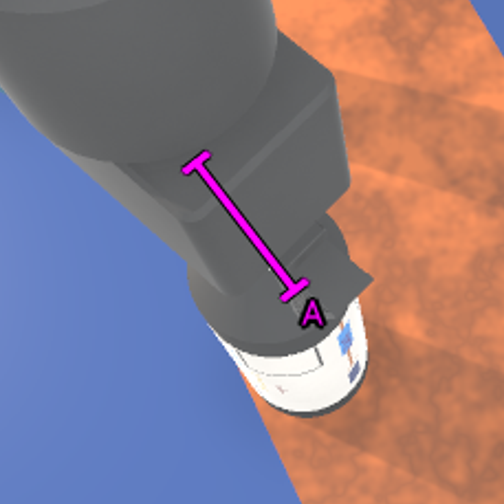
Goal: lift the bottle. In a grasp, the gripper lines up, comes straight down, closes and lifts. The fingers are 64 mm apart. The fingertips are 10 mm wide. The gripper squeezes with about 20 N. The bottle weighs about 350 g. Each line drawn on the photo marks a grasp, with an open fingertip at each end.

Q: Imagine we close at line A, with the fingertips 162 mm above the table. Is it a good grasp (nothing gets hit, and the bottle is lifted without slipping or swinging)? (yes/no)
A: yes
